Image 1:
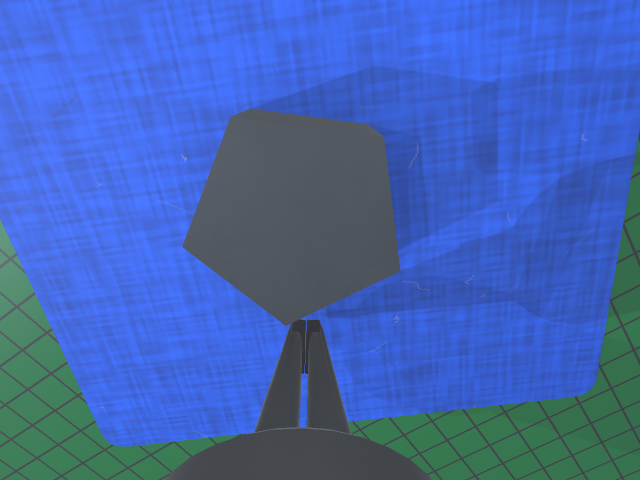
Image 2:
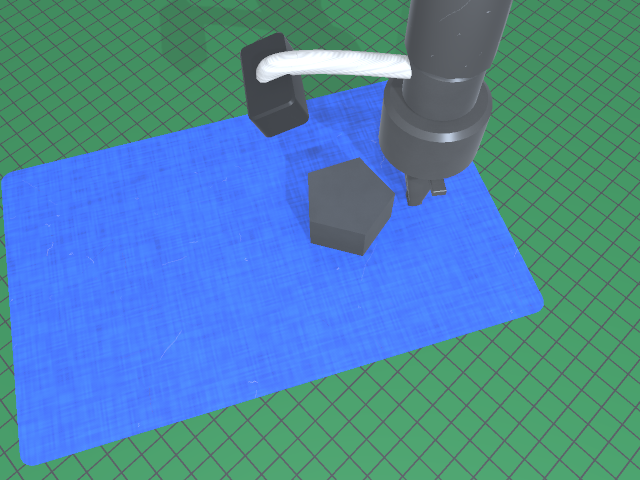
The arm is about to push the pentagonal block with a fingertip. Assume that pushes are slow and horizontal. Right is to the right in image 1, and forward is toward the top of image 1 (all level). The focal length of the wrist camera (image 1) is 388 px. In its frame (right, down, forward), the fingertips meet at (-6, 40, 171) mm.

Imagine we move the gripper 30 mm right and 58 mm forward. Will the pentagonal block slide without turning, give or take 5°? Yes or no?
No
